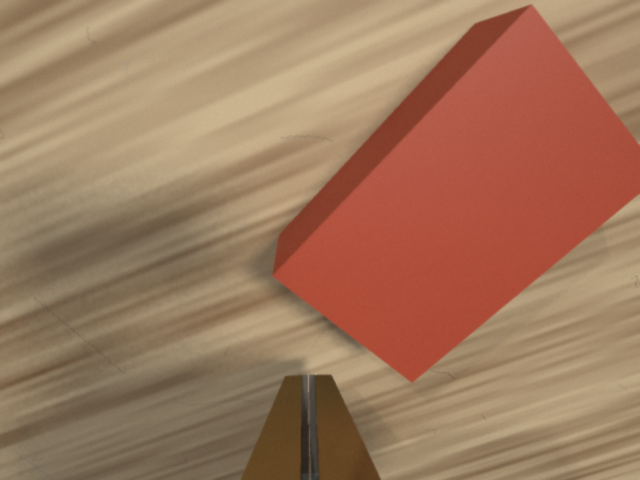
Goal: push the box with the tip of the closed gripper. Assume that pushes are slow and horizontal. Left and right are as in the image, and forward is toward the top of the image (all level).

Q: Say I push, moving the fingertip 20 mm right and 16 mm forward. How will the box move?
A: It slides, and turns counterclockwise by about 10° (seen from above).

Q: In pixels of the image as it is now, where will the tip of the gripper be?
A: [399, 321]

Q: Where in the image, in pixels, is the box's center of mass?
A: [442, 209]

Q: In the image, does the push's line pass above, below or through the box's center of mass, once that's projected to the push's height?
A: Below it

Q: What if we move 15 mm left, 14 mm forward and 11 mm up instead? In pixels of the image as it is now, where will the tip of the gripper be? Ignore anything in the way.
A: [232, 365]

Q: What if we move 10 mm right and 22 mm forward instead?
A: [354, 298]
